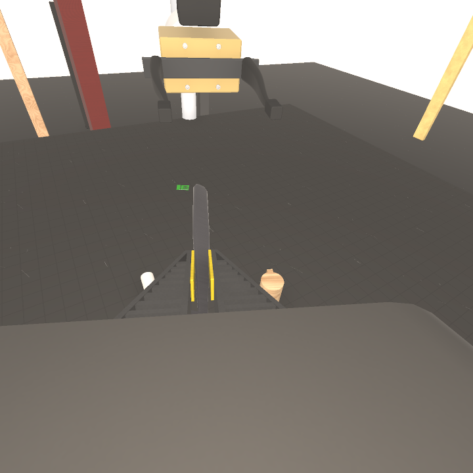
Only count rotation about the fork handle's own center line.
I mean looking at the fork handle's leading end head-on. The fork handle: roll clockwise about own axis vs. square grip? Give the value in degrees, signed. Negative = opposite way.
-29

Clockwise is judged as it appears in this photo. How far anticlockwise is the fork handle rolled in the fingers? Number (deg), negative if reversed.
-29

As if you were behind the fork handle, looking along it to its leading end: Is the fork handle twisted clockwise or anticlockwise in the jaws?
Clockwise

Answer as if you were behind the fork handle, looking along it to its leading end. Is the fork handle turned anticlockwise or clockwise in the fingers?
Clockwise
